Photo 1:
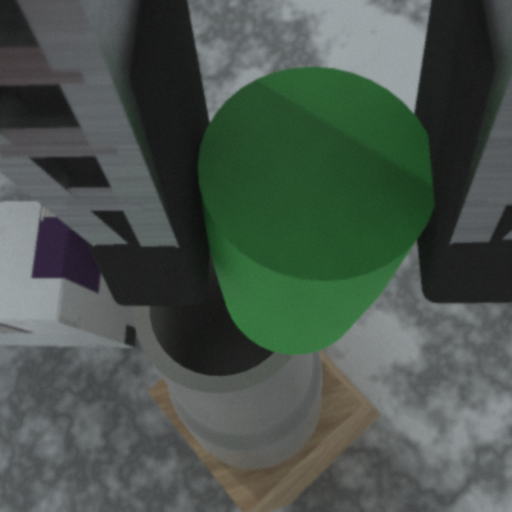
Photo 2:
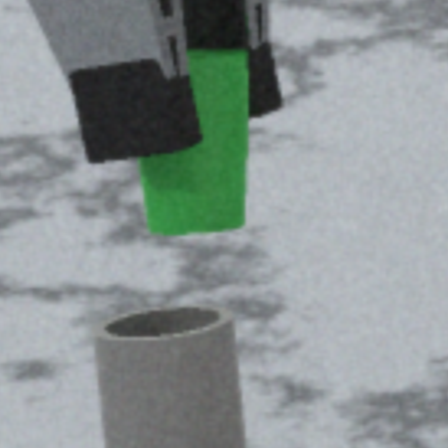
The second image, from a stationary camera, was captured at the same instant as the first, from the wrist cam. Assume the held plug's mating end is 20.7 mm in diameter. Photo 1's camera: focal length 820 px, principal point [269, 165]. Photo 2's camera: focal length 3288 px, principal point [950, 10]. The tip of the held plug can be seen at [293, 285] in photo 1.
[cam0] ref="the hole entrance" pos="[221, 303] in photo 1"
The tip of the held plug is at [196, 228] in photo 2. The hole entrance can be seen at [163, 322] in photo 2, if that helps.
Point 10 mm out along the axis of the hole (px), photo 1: [213, 280]
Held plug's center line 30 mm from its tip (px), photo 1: [315, 179]
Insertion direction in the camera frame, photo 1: [0.05, 0.46, 0.89]
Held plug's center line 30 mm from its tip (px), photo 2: [188, 69]
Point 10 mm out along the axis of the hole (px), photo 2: [157, 269]
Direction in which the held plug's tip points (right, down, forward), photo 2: [0.04, 1.00, 0.06]
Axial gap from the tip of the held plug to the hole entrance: 15.3 mm
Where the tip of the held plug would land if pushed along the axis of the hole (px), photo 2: [204, 307]
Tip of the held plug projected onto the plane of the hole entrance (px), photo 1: [296, 320]
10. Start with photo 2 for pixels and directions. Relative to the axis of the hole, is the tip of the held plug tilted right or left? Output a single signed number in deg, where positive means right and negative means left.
-3
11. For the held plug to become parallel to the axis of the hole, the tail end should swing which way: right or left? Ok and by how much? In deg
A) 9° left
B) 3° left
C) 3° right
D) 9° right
B
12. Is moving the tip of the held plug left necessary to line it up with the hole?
Yes
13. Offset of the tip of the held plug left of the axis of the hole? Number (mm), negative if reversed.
-7.8
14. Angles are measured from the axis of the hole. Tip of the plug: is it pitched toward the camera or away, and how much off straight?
Toward, 5°
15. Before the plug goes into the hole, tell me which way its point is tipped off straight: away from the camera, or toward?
Toward
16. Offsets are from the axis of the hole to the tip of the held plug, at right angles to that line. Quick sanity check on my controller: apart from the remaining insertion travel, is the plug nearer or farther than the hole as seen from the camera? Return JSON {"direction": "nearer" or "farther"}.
{"direction": "farther"}
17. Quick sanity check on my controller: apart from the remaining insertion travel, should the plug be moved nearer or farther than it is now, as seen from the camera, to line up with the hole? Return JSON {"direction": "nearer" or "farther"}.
{"direction": "nearer"}
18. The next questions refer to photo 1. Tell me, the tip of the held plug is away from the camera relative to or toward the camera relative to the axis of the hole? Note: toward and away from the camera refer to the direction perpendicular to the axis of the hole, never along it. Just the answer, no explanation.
Toward
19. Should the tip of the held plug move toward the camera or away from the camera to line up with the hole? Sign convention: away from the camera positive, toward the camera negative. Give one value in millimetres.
5.0
